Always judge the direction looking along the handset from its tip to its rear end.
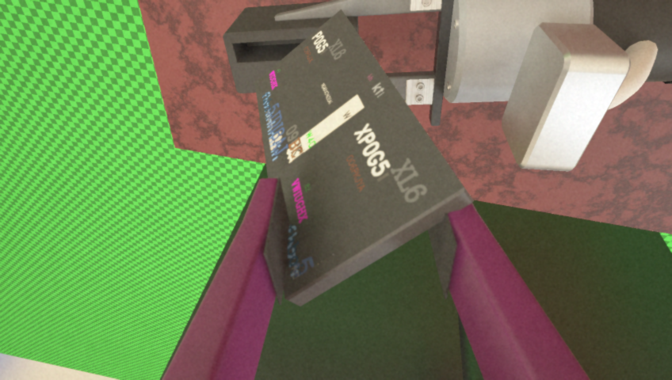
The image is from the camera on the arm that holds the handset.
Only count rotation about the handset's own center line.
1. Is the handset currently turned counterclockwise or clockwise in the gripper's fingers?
clockwise
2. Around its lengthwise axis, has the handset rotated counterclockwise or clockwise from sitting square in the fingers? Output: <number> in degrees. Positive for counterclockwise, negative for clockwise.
-31
